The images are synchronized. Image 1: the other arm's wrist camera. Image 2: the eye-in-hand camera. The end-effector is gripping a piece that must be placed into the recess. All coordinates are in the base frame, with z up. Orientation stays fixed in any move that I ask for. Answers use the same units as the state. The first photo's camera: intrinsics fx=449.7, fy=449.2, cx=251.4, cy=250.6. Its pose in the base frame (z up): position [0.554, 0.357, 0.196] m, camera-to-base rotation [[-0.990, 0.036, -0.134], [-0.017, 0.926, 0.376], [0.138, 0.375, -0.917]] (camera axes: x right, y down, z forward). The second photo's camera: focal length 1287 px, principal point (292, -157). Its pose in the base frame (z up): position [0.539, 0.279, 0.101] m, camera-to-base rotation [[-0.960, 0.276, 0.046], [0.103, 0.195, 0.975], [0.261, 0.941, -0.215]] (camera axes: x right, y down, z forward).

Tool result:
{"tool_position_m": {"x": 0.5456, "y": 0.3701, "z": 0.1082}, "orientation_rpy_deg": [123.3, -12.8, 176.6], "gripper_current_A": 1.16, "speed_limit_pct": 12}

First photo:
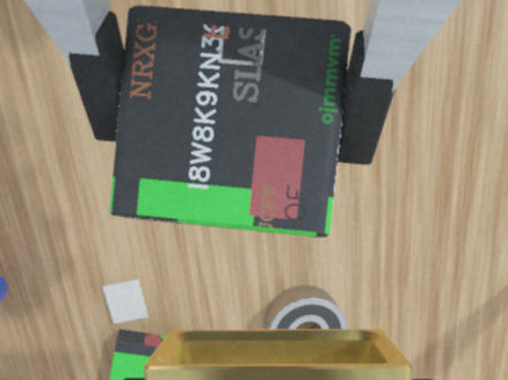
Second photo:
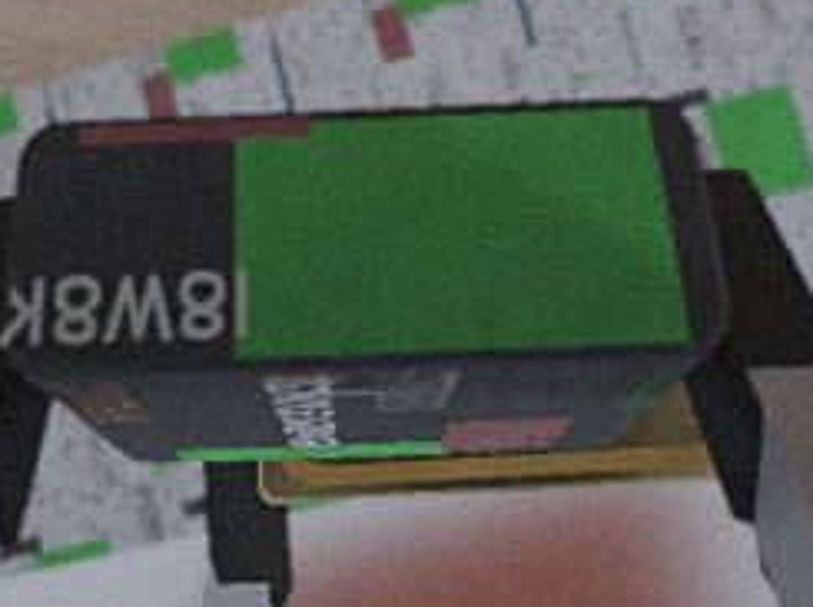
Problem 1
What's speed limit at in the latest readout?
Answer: 12%
